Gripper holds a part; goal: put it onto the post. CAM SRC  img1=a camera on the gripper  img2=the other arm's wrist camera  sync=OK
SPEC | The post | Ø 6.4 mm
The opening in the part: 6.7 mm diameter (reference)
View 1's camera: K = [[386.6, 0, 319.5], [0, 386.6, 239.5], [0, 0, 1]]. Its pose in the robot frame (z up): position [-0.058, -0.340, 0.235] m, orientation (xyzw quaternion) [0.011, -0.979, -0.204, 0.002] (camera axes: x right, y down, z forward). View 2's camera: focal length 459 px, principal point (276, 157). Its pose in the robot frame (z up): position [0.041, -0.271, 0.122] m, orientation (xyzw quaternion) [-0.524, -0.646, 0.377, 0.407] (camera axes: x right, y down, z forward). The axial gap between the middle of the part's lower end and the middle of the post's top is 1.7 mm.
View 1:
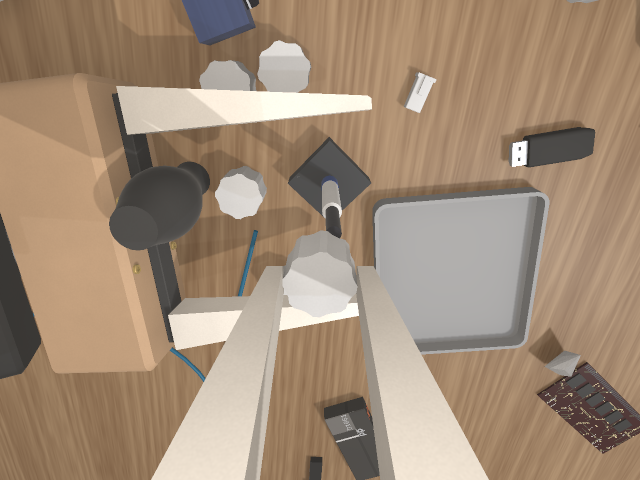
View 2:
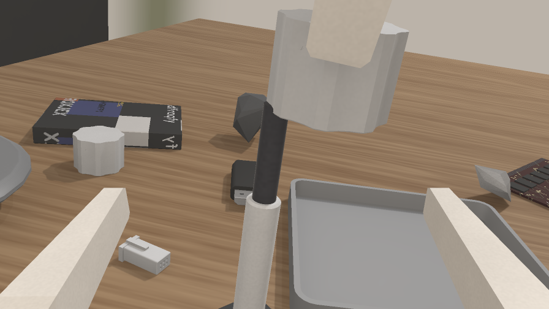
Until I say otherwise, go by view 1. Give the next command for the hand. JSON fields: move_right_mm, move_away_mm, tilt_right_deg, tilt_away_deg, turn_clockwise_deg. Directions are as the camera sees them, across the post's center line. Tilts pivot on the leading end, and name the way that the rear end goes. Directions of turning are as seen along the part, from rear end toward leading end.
{"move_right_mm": 5.8, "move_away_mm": -11.3, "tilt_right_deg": 1, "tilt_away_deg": 0, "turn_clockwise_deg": 0}
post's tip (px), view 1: (333, 233)
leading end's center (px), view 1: (320, 261)
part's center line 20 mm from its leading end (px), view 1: (319, 285)
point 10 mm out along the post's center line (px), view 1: (334, 243)
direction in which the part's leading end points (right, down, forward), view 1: [0.02, -0.40, 0.92]
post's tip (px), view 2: (276, 104)
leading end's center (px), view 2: (325, 111)
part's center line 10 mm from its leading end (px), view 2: (333, 68)
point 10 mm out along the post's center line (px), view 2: (282, 63)
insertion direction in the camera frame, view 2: [-0.13, 0.91, 0.38]
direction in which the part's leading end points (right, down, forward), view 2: [-0.13, 0.90, 0.41]
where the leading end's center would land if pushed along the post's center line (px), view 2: (324, 118)
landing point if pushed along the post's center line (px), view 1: (320, 259)
